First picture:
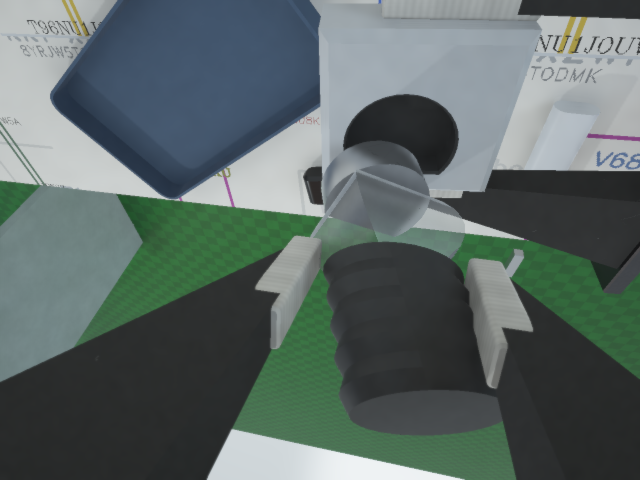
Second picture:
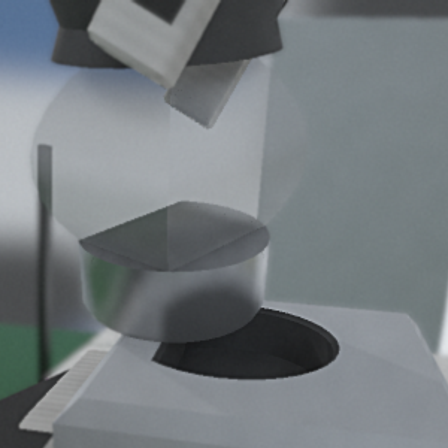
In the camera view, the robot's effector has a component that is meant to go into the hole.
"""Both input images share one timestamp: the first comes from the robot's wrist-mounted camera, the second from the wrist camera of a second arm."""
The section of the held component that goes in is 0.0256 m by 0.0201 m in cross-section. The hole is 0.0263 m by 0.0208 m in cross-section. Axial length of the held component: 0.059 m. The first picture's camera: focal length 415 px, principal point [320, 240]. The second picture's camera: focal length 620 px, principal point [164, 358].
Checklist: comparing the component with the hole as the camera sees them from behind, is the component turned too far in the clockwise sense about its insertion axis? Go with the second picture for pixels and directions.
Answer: Yes

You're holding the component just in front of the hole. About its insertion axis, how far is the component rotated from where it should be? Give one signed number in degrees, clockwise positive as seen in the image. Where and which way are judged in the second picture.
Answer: +29.1°

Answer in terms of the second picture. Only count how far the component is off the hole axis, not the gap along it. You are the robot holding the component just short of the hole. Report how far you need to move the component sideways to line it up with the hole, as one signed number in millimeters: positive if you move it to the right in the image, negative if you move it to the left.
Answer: +8.2 mm

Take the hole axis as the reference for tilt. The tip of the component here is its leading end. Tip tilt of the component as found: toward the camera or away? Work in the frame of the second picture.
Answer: As found, the tip is tilted 9.9° away from the camera.

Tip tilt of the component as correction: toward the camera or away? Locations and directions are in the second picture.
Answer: As correction, the tip should be tilted 9.9° toward the camera.

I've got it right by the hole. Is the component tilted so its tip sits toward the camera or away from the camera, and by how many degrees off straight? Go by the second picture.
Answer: Tip away from the camera, 9.9°

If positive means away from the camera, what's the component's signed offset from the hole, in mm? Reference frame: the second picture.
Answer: +7.7 mm

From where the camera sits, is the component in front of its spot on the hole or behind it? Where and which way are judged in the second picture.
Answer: behind

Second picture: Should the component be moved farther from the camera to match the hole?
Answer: No
